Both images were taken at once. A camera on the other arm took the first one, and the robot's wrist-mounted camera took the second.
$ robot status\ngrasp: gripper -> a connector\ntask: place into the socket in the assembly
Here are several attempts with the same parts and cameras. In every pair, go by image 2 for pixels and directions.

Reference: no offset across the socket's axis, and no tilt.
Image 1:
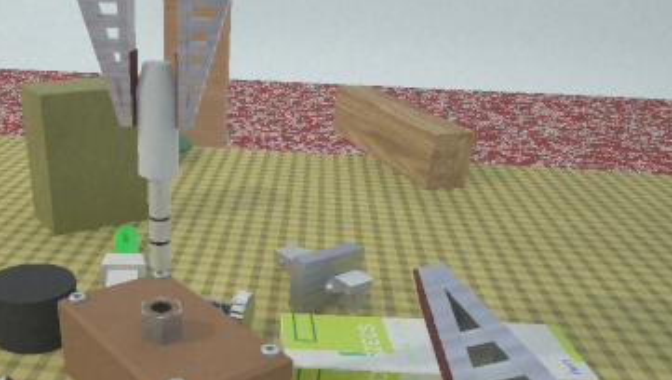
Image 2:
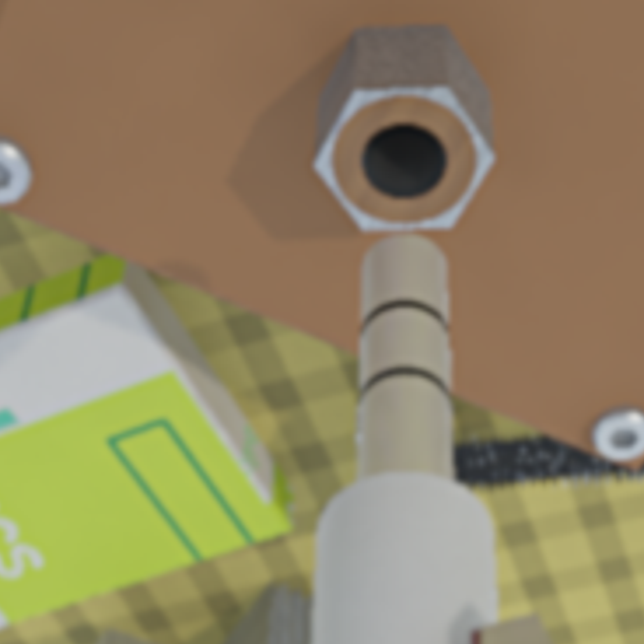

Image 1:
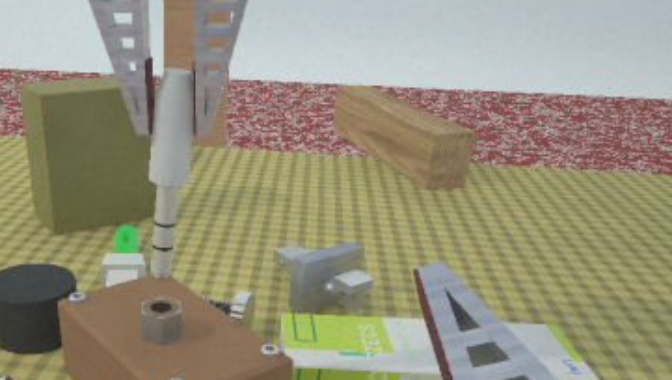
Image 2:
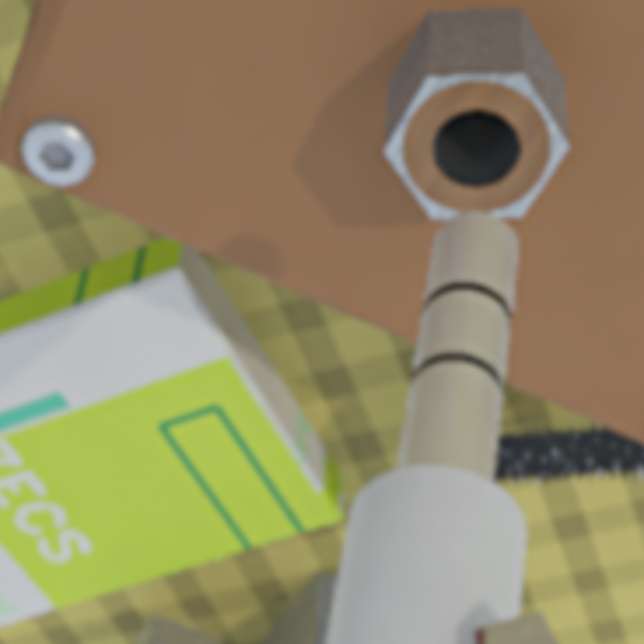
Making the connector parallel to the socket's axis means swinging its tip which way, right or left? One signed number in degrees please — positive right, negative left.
-5

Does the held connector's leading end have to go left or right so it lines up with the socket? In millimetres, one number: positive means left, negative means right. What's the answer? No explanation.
0

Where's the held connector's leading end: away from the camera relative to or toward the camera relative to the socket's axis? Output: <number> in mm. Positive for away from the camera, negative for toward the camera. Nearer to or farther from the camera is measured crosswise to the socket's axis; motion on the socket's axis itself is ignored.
0

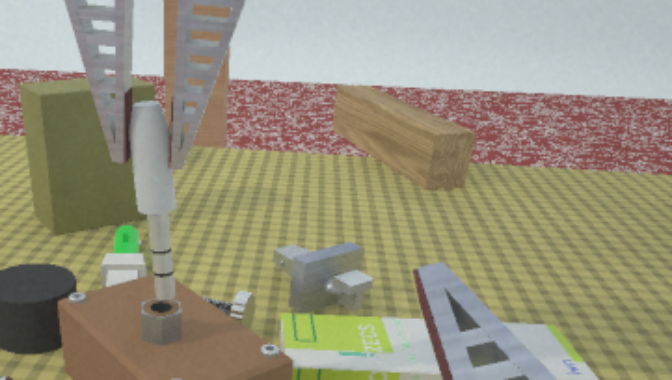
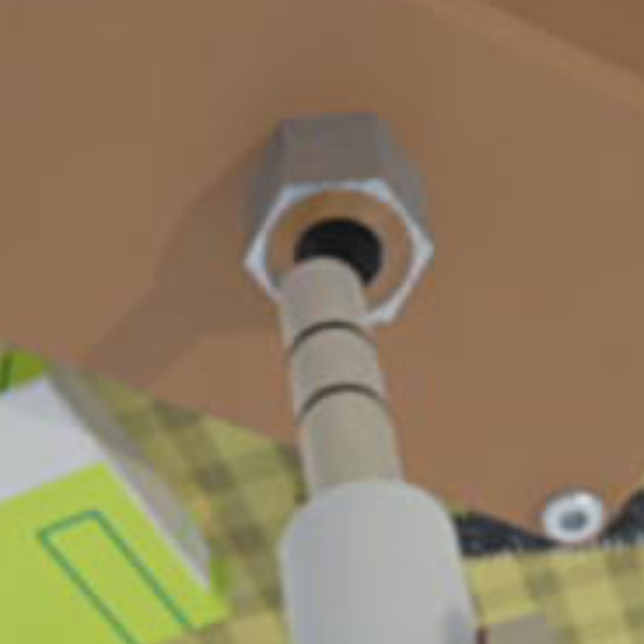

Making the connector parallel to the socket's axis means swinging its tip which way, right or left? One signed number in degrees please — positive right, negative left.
5

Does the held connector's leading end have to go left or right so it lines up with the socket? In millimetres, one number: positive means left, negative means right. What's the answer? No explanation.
-2

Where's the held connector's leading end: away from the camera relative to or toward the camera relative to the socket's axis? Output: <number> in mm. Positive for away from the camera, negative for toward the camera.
1

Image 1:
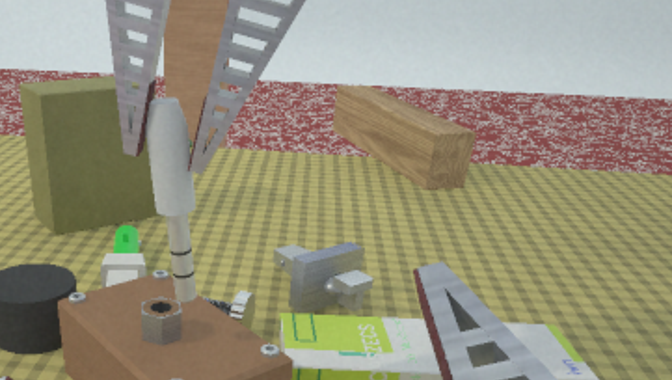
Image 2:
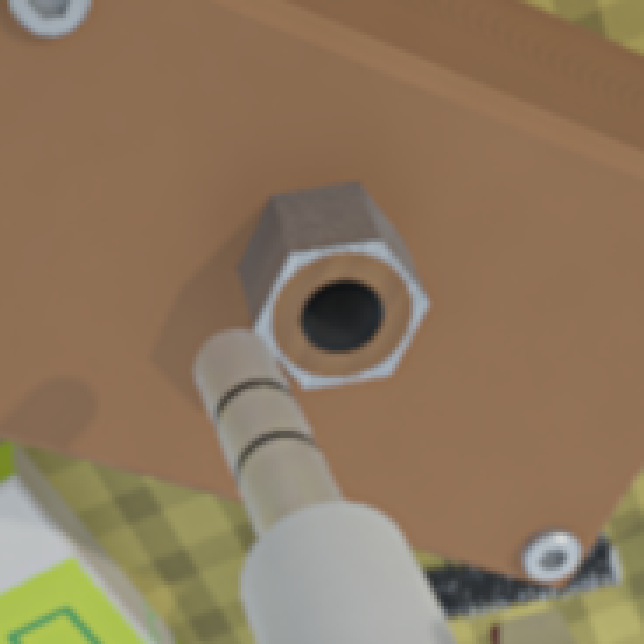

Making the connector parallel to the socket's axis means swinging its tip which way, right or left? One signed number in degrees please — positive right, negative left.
5

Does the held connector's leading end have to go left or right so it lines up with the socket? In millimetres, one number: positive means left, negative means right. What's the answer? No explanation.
-9

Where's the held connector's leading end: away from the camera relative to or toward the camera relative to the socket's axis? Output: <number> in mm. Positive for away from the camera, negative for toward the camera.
-3

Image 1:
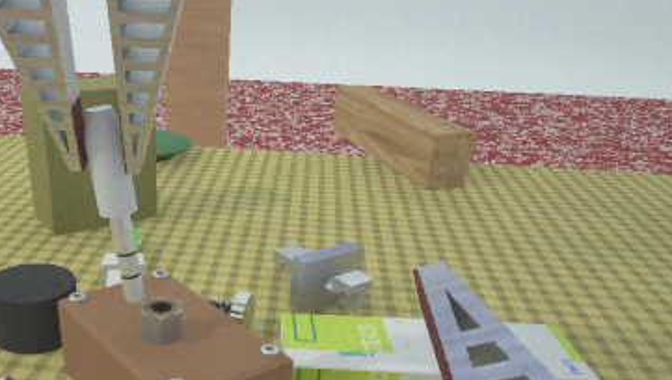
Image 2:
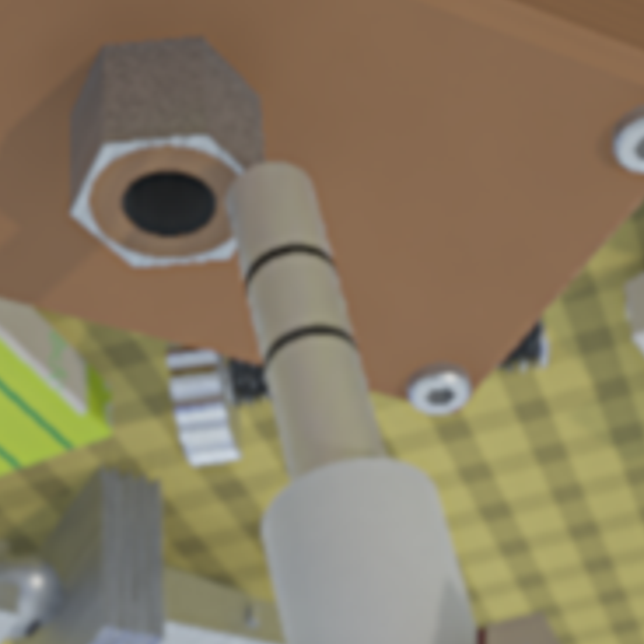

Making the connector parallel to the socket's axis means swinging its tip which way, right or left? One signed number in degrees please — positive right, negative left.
7

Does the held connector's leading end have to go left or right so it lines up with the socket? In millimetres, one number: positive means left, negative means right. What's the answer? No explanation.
7

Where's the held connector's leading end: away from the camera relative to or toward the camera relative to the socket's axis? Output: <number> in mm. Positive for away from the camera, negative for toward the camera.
-4

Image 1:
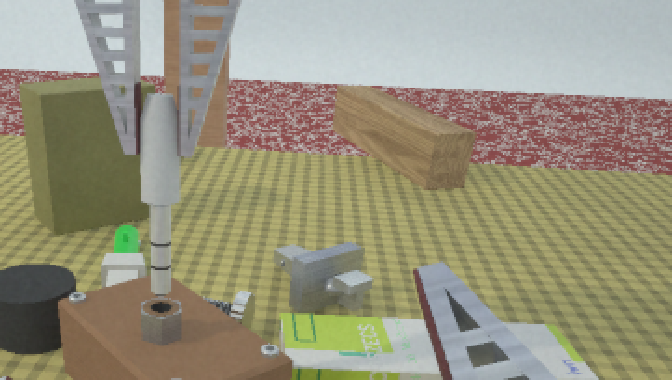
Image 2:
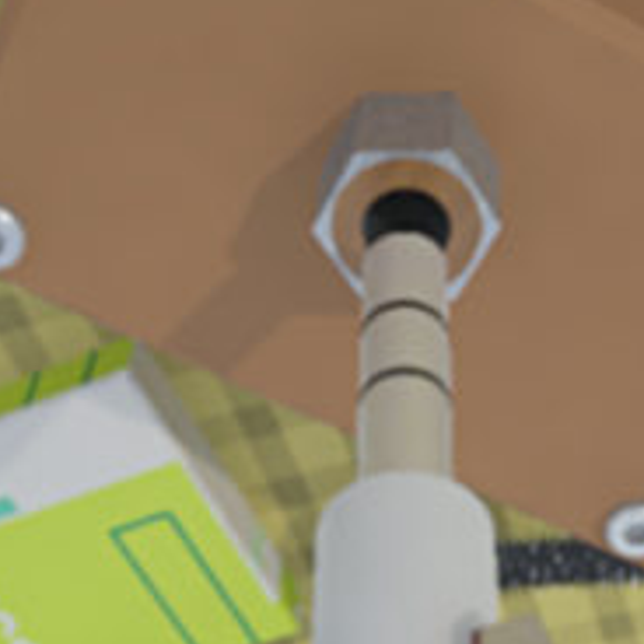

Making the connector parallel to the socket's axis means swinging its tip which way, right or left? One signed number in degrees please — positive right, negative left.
2

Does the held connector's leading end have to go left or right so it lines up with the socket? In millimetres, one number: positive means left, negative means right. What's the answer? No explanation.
0

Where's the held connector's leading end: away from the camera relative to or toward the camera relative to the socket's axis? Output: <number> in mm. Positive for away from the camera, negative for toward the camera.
0
